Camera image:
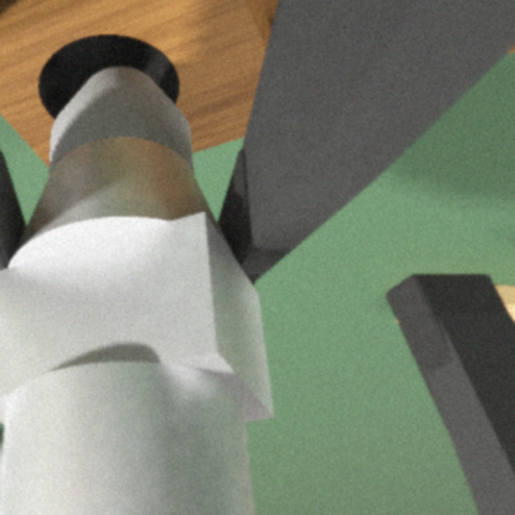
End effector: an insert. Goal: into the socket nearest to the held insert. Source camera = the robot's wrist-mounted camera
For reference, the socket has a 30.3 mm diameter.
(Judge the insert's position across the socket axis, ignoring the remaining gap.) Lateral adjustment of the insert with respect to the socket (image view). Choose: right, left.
Left
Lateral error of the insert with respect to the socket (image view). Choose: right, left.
Right
